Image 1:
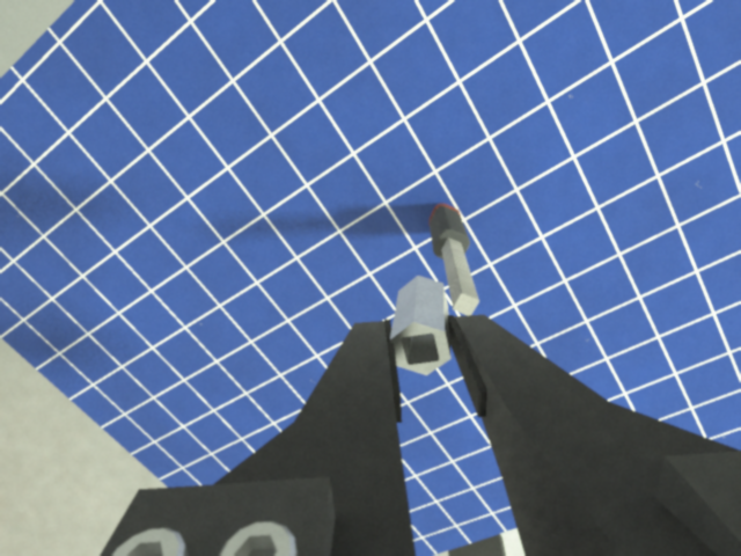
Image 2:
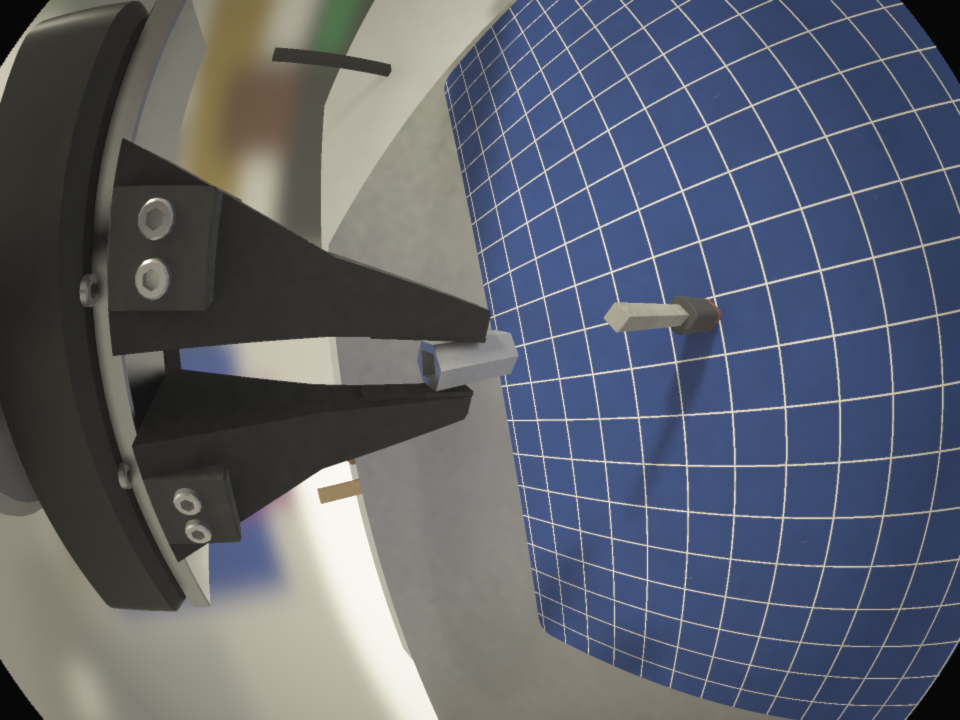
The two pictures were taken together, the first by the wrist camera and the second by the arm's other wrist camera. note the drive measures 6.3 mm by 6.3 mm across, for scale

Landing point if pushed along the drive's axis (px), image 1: (420, 258)
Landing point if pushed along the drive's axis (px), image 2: (564, 343)
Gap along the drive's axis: 0.0260 m
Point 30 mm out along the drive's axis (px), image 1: (479, 361)
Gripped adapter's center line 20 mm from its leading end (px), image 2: (439, 363)
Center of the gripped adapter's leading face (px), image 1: (423, 298)

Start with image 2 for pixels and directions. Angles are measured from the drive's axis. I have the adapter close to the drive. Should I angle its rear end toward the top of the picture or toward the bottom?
Top

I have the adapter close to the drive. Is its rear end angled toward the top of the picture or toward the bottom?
Bottom

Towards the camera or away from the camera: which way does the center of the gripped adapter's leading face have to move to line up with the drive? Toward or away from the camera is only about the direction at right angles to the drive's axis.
Towards

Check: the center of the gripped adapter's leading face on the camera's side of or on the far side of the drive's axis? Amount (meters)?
Far side, 0.0206 m
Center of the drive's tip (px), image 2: (616, 317)

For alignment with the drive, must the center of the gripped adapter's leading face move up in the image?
Yes

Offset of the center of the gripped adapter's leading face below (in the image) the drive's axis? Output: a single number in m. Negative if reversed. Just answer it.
0.0065
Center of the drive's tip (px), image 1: (465, 305)

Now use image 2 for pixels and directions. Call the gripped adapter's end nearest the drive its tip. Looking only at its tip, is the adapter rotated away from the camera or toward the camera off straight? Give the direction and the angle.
Toward the camera, 2°

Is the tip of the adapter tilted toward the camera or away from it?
toward
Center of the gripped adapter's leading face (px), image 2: (503, 351)
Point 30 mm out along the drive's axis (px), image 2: (546, 320)
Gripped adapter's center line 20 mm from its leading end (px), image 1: (420, 341)

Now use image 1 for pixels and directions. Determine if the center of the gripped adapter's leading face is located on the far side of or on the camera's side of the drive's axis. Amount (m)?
Camera's side, 0.0184 m

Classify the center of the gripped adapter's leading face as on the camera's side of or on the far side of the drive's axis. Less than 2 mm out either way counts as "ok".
Camera's side
